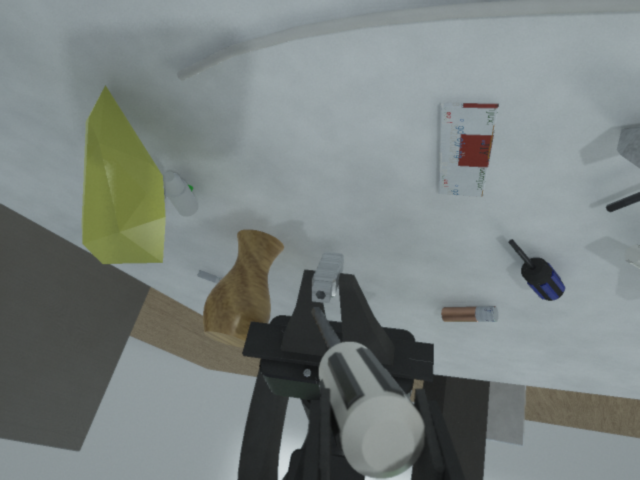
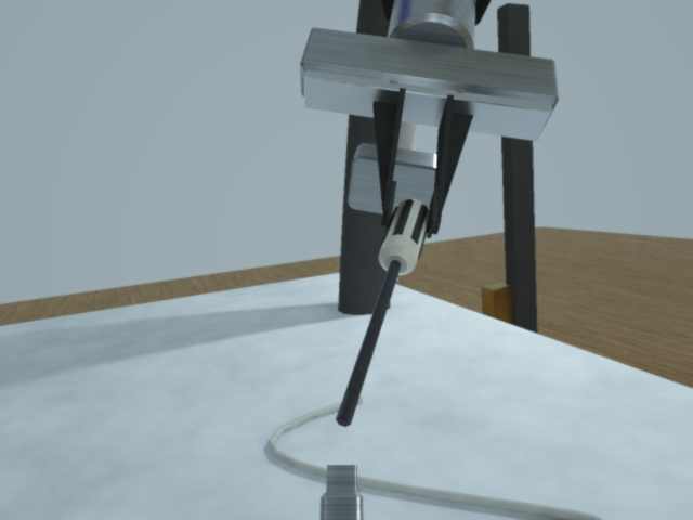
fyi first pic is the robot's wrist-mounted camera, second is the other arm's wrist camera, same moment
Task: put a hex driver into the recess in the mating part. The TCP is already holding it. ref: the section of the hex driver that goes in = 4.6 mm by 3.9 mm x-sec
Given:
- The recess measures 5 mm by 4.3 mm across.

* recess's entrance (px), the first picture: (320, 295)
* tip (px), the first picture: (316, 311)
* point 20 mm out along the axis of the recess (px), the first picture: (311, 318)
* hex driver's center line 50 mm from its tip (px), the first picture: (333, 343)
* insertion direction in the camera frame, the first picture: [0.18, -0.38, 0.91]
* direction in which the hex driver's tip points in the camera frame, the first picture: [-0.12, -0.04, 0.99]
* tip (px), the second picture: (342, 422)
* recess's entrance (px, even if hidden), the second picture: (342, 466)
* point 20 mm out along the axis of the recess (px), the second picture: (342, 392)
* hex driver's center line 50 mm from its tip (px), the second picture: (382, 304)
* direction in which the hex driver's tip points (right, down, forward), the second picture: [-0.28, 0.58, -0.77]
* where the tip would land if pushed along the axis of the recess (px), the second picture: (342, 465)
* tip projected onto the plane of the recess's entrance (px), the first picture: (320, 298)
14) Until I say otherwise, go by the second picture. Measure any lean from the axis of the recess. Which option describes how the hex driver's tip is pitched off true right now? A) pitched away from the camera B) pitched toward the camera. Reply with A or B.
B
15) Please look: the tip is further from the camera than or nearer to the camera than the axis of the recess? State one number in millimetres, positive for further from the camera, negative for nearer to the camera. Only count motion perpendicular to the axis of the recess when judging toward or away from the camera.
-2
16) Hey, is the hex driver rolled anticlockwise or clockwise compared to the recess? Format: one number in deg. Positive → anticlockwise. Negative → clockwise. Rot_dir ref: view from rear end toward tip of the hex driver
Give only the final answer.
4
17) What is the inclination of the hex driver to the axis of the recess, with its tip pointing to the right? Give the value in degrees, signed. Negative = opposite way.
-16
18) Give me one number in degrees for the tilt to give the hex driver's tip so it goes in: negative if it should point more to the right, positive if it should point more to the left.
-16°
